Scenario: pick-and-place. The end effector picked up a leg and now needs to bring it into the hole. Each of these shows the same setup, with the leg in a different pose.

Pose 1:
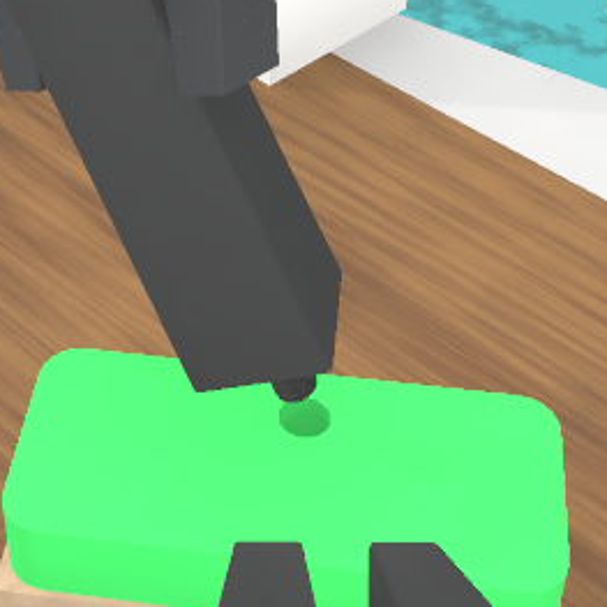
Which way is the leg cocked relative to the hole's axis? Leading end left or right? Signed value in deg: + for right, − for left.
21

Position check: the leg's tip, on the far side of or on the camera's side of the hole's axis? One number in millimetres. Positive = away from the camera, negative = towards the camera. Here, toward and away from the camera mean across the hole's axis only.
-2.2
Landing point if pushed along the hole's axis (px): (294, 424)
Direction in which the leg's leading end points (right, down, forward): [0.36, 0.76, 0.54]

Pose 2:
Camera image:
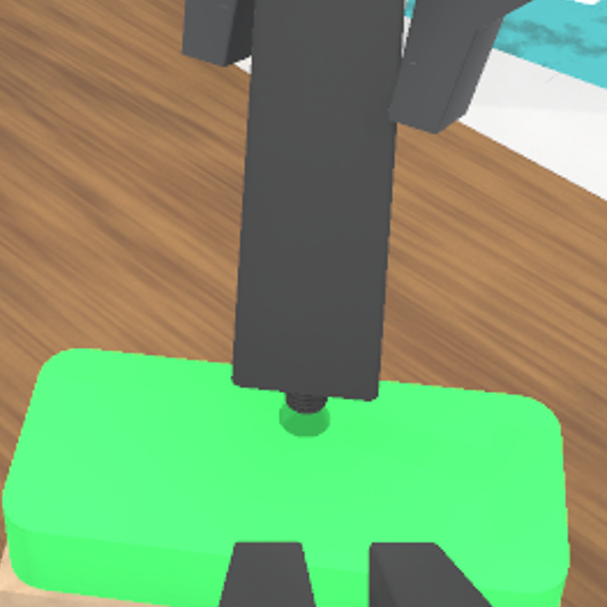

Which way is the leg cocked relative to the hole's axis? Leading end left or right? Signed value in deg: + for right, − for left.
0

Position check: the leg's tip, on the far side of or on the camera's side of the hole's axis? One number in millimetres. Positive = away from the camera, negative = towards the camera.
0.0
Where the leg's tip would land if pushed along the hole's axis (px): (304, 416)
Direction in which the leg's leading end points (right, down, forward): [0.01, 0.79, 0.62]

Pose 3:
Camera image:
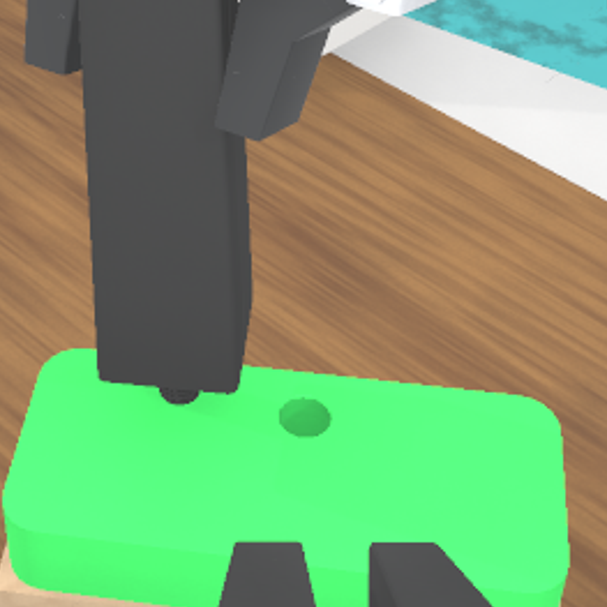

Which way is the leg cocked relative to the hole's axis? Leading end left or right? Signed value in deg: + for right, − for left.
1

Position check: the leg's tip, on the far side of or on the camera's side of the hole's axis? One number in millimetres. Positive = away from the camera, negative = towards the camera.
5.2
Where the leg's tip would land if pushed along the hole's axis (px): (180, 390)
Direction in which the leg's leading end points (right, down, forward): [0.03, 0.77, 0.64]

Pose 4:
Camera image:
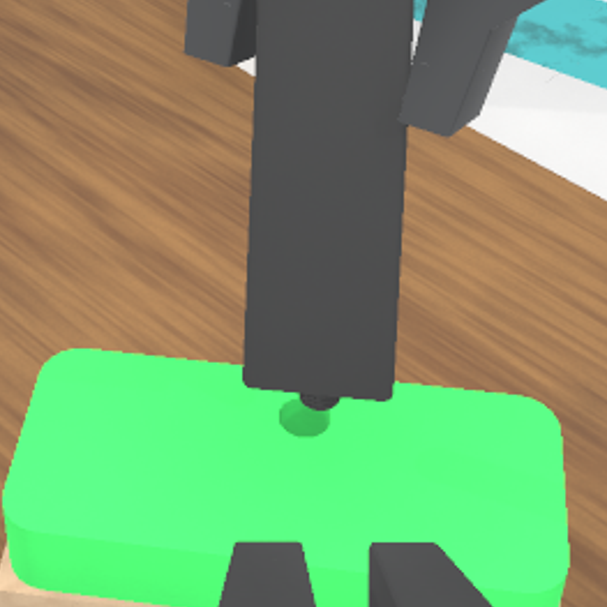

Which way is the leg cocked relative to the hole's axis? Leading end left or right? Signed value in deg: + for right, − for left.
1

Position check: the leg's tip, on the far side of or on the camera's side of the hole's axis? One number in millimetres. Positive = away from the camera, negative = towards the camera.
-2.9
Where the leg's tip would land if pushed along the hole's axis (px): (317, 429)
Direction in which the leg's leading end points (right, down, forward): [0.03, 0.76, 0.65]
